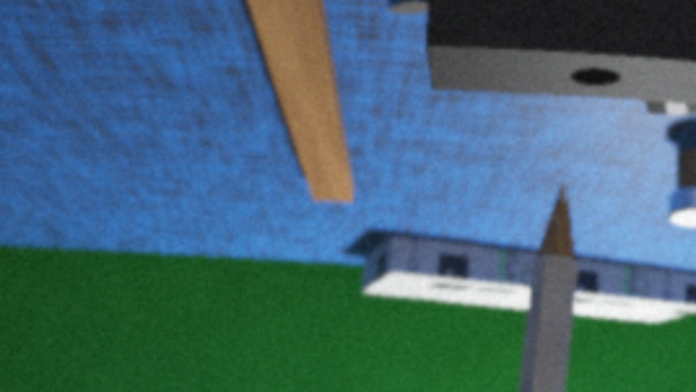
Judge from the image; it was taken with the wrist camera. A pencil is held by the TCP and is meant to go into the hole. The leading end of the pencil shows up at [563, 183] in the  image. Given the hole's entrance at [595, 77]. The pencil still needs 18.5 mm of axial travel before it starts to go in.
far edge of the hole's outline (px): [595, 85]
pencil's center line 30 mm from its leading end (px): [544, 370]
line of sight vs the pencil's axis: 80 degrees
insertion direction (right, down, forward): [0.03, -1.00, 0.08]
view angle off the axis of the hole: 69 degrees
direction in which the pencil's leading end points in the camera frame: [0.11, -0.99, 0.02]
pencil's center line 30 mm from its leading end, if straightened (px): [559, 371]
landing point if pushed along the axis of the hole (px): [565, 75]
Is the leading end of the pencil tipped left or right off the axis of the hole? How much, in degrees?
right, 5 degrees
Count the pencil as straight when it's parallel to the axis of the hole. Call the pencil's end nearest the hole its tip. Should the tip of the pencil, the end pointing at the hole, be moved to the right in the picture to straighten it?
No
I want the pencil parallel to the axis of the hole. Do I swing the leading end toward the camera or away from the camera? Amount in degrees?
away, 3 degrees
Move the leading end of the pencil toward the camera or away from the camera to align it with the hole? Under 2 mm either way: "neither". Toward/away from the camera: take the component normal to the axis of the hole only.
neither
